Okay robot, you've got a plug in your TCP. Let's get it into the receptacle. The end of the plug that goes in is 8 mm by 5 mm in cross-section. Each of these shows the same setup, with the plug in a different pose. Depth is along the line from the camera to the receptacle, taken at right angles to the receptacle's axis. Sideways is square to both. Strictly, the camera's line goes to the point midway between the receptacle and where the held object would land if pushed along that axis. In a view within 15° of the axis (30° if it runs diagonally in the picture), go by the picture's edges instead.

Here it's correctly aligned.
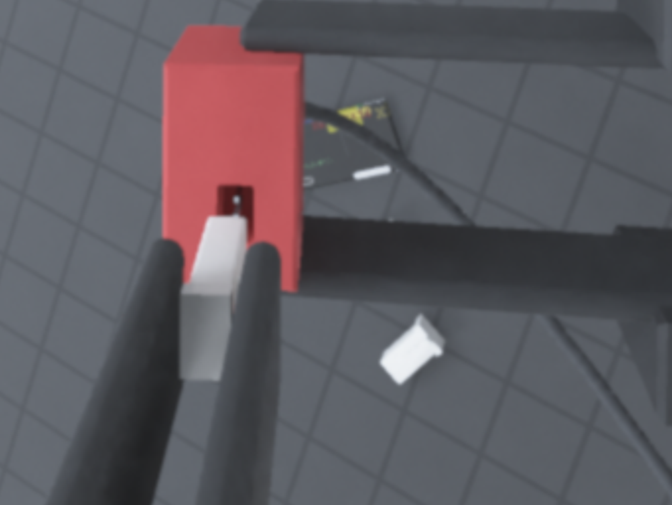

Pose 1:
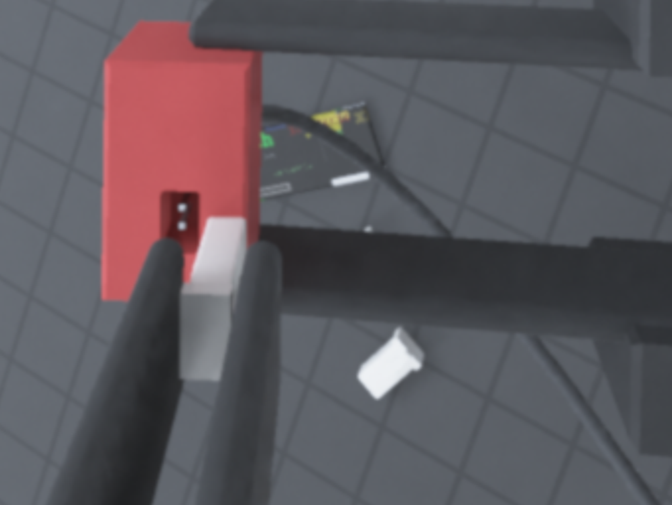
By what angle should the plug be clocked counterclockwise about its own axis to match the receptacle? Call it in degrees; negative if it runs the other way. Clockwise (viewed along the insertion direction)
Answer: 0
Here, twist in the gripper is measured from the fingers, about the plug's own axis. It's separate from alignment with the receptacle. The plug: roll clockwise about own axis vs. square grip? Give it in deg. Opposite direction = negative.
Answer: 0
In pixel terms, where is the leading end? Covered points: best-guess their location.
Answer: (227, 246)

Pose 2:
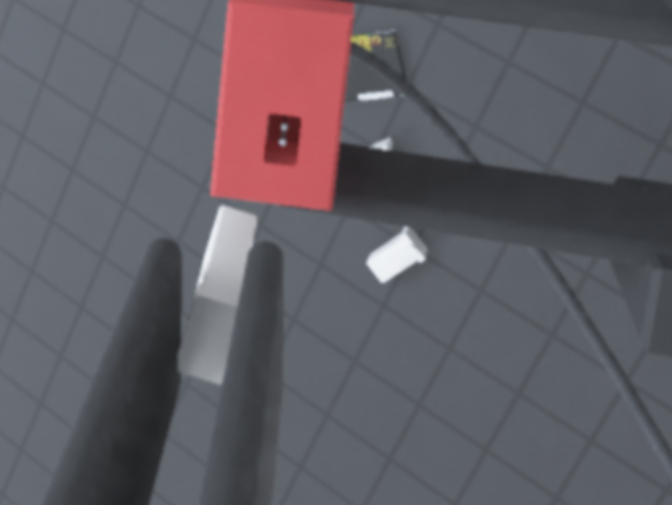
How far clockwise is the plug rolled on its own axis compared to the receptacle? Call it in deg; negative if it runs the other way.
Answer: 11
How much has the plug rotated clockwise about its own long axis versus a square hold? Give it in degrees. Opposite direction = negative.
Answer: 16
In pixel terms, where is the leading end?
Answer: (231, 236)

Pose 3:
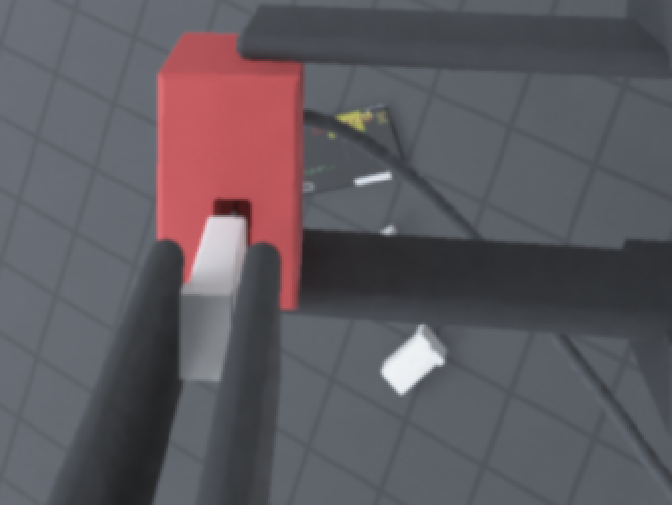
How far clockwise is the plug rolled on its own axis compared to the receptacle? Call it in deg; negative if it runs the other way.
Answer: 0
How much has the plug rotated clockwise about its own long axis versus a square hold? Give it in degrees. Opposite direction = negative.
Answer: 0
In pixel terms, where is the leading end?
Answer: (227, 246)

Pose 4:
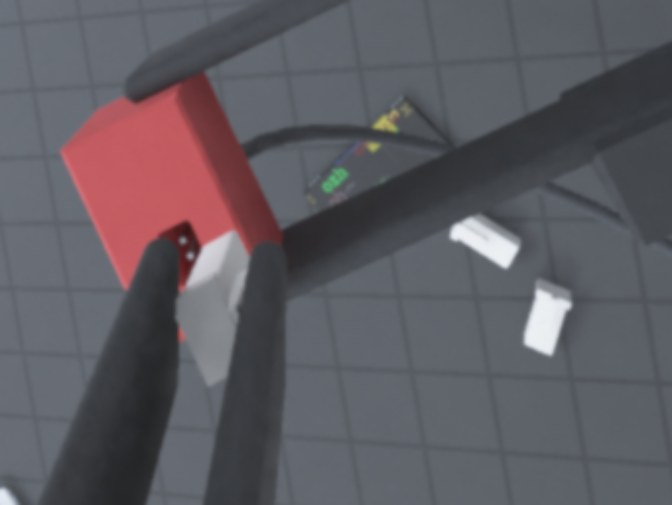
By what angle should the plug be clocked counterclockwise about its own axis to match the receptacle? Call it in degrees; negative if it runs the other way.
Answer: -2
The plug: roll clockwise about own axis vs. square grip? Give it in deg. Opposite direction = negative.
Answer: -30
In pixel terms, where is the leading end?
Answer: (232, 266)

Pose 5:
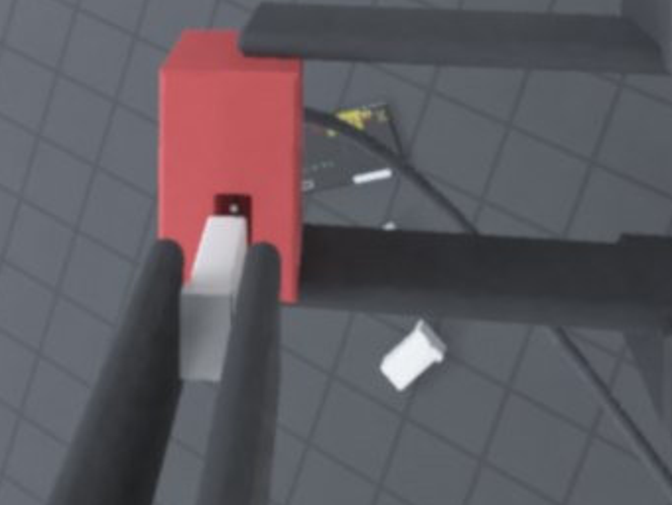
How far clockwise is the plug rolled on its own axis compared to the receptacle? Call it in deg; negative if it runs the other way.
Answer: 0
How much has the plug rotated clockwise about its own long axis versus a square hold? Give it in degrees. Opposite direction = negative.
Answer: 0
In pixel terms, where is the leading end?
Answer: (227, 246)

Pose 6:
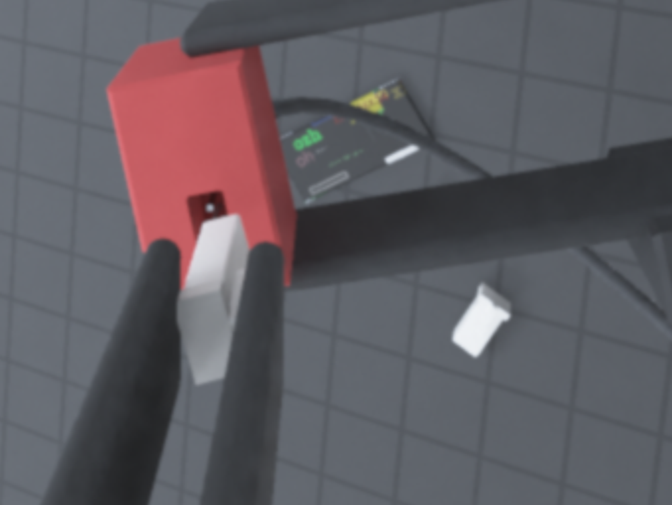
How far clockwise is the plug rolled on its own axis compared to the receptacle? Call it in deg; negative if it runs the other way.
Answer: -4
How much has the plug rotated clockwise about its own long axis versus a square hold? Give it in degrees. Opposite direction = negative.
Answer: -17
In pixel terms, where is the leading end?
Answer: (229, 246)

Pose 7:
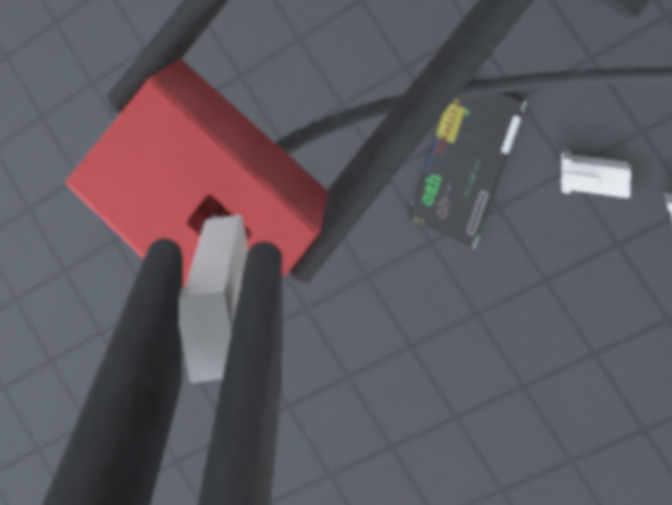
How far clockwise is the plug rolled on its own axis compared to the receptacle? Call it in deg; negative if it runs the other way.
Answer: 41
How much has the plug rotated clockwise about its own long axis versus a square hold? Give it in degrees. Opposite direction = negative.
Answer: -11
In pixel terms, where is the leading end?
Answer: (228, 246)
